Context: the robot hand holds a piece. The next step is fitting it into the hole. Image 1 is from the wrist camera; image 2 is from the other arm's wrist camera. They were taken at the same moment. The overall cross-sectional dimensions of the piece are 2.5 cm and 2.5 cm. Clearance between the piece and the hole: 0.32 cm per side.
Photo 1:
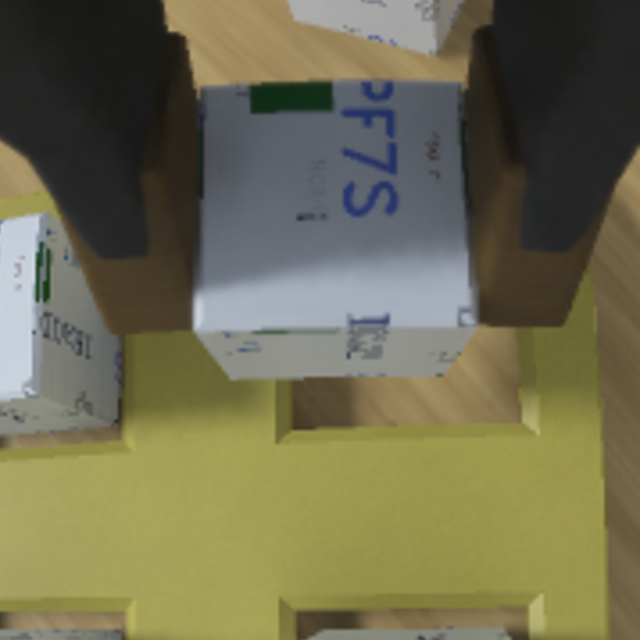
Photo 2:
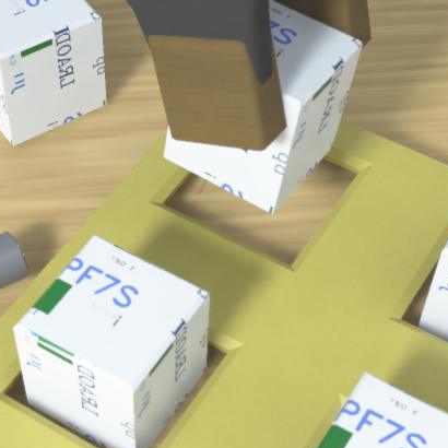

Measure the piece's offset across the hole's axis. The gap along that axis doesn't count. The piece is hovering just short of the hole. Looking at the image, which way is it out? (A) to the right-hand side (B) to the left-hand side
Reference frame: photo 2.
B
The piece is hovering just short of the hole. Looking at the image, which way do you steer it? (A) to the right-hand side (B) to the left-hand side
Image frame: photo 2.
A
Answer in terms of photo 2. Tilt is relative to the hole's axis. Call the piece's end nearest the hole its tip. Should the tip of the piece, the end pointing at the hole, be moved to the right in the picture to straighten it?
Yes
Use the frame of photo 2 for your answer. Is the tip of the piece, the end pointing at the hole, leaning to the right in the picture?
No
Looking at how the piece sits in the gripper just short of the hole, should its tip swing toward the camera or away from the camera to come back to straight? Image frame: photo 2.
Its tip should swing 6° away from the camera.
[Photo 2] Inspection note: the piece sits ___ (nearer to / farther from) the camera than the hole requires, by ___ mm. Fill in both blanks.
Nearer to, 6.1 mm
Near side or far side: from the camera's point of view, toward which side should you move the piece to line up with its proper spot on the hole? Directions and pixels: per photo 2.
Far side
